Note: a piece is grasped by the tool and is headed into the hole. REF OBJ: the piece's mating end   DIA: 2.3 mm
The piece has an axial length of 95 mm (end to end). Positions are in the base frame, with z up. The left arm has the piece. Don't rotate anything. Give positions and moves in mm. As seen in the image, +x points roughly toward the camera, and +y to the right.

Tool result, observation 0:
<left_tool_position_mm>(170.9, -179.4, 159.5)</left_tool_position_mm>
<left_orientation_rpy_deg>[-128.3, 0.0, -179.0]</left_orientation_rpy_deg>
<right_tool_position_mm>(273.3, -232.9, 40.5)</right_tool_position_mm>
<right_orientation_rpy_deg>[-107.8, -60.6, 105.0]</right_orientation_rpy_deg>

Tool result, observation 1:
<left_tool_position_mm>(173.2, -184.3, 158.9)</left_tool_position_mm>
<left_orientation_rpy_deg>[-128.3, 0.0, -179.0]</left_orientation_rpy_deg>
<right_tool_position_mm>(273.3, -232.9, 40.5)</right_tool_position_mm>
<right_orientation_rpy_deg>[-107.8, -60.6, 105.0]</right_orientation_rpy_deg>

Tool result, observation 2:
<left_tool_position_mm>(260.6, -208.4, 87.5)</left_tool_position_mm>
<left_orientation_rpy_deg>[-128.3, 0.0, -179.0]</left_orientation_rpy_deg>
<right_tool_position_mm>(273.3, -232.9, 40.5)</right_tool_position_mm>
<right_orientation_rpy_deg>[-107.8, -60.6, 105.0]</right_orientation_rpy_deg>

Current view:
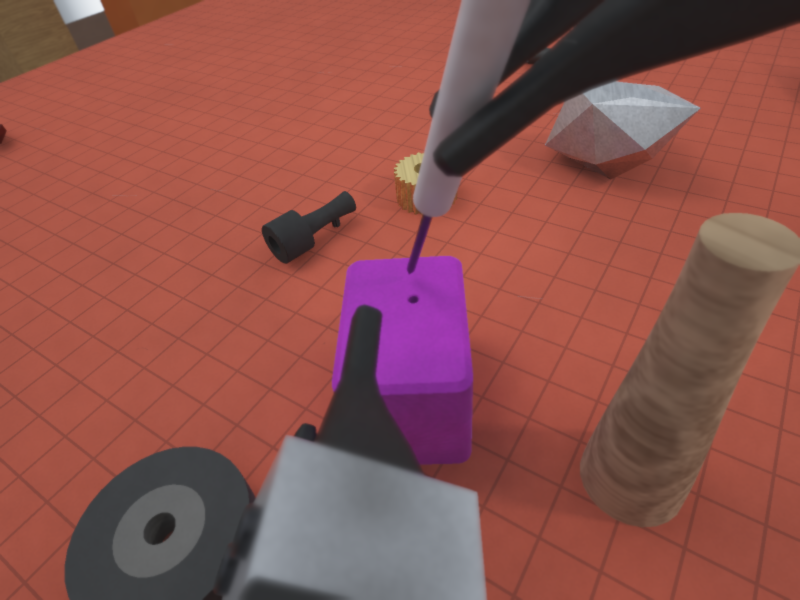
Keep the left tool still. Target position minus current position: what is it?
(0.0, 0.0, 0.0)
